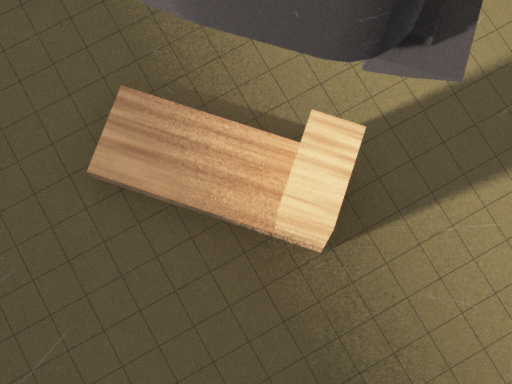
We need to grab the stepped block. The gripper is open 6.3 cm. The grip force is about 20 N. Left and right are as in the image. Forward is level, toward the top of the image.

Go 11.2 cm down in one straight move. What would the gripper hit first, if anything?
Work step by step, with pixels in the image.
Path of the gripper's tip: (282, 34) to (274, 128)
Height above the table: 12.6 cm to 1.4 cm
After 6.3 cm, a finger hits the stepped block at (343, 119).
Answer: The stepped block
